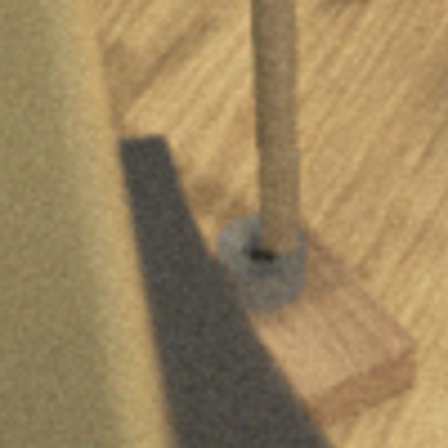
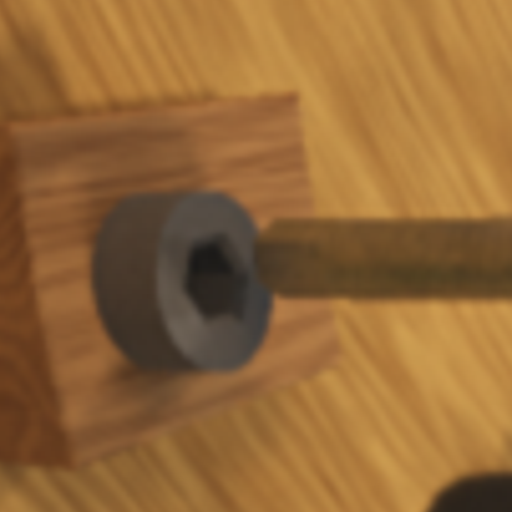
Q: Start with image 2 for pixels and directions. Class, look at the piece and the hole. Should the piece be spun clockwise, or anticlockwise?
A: clockwise
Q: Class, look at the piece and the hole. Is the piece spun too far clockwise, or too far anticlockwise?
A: anticlockwise
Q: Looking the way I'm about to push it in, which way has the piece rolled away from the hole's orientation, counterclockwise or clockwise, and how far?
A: Counterclockwise, 23°.
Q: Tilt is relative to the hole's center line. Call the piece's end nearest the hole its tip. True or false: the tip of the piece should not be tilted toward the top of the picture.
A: True
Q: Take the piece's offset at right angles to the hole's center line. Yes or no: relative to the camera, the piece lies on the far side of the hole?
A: Yes
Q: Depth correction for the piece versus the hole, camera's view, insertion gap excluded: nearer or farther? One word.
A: nearer
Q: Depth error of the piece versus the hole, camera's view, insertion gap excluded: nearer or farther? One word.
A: farther
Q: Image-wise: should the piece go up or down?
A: Down
